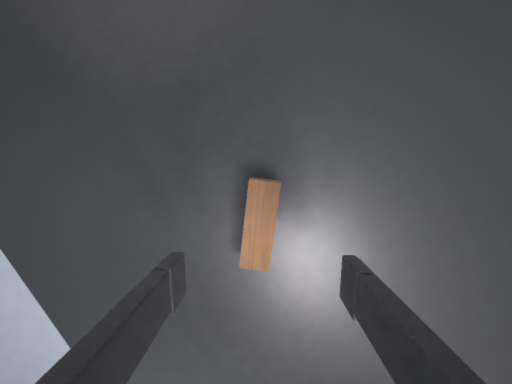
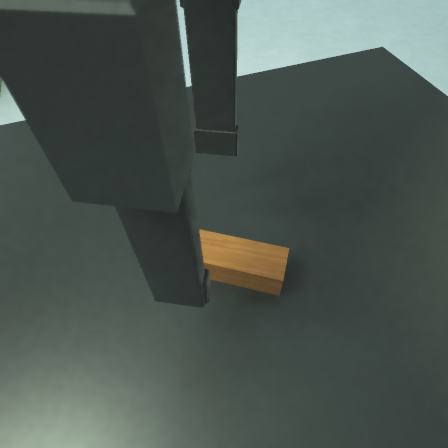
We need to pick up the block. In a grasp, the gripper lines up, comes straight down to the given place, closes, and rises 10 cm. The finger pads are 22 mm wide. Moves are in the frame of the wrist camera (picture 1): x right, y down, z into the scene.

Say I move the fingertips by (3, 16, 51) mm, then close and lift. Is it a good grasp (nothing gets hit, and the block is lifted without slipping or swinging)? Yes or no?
Yes

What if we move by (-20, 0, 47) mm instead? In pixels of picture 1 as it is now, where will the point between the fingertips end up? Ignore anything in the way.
(234, 250)

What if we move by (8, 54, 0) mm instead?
(276, 371)

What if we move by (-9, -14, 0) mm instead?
(246, 249)
